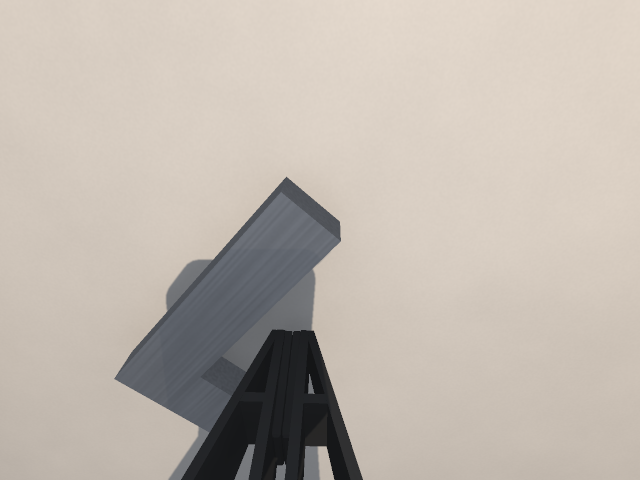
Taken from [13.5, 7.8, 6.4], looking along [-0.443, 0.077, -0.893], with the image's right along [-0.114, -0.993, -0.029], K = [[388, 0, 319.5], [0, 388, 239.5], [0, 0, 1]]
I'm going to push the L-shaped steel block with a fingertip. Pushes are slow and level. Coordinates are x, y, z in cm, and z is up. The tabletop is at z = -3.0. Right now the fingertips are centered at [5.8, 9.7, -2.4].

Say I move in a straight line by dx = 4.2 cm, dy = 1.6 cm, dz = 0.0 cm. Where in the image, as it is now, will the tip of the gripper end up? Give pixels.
[208, 219]

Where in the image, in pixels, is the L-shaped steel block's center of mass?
[221, 330]

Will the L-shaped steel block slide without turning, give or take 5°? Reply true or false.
false

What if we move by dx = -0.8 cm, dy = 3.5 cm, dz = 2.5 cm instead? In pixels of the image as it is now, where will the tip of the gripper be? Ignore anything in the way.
[155, 446]
